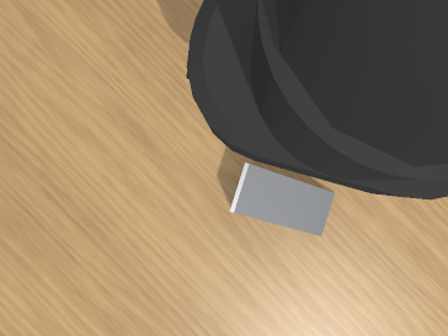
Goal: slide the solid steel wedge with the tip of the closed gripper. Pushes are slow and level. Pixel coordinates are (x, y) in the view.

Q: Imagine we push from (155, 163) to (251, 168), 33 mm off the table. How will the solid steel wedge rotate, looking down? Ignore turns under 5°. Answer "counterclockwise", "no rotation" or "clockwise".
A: clockwise
